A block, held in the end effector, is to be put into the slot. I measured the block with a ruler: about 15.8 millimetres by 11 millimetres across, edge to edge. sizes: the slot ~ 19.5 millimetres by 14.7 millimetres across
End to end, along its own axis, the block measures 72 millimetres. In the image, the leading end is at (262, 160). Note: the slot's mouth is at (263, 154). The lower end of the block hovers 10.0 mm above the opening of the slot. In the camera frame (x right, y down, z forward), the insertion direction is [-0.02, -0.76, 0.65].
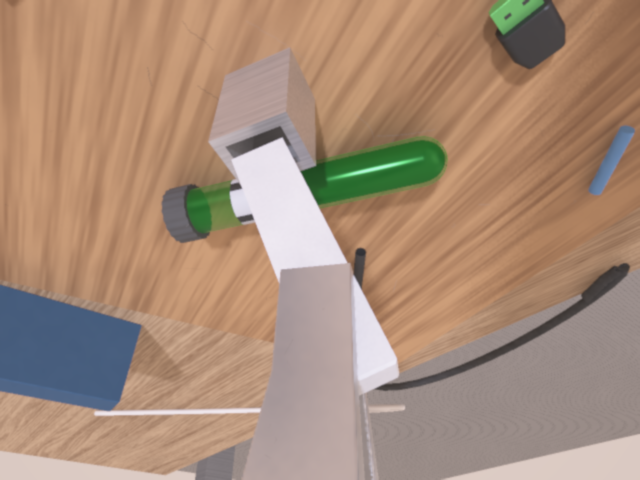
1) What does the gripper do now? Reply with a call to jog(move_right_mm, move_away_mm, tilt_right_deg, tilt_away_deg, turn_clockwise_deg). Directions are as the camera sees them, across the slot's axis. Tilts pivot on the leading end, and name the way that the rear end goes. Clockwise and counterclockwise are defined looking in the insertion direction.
jog(0.2, 5.4, -21, 1, -10)
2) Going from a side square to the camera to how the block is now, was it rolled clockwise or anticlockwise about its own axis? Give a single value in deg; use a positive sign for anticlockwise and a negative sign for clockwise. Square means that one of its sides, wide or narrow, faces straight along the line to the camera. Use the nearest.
0
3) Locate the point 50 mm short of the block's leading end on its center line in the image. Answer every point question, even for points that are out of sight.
(324, 298)
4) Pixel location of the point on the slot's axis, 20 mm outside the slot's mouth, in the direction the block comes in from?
(258, 197)
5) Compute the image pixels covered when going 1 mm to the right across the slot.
3.1
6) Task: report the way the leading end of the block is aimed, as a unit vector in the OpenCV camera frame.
[-0.36, -0.74, 0.57]
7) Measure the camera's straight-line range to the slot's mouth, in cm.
14.2 cm
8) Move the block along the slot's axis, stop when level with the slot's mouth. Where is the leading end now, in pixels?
(264, 140)
